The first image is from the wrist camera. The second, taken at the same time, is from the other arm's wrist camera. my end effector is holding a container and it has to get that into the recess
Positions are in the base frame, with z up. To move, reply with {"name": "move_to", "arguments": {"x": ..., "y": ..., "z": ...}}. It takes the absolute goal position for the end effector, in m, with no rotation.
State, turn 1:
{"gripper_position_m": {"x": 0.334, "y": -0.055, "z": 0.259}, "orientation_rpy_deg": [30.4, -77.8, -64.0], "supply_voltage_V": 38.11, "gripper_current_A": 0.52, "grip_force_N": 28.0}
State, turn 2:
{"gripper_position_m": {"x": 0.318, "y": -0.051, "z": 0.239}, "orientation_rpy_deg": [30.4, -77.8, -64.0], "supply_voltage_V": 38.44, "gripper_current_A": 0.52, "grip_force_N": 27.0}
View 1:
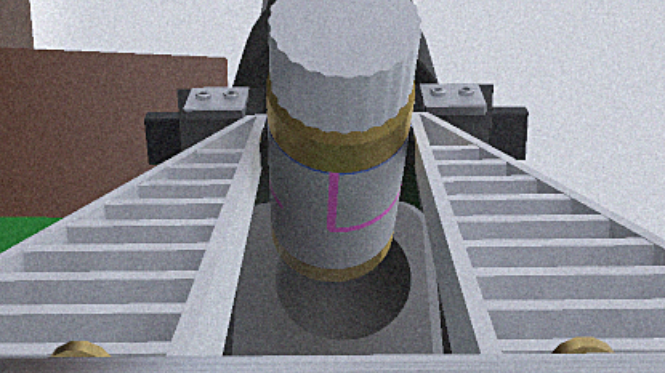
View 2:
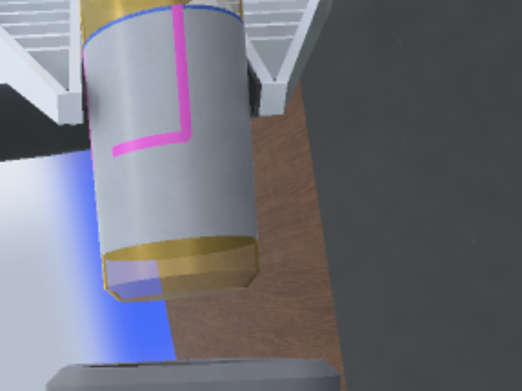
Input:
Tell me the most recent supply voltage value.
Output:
38.44 V
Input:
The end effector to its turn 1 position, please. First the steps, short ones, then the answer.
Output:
Now at {"x": 0.318, "y": -0.051, "z": 0.239}
Move by {"x": 0.016, "y": -0.004, "z": 0.020}
x: 0.318 + 0.016 = 0.334
y: -0.051 - 0.004 = -0.055
z: 0.239 + 0.020 = 0.259
Answer: {"name": "move_to", "arguments": {"x": 0.334, "y": -0.055, "z": 0.259}}
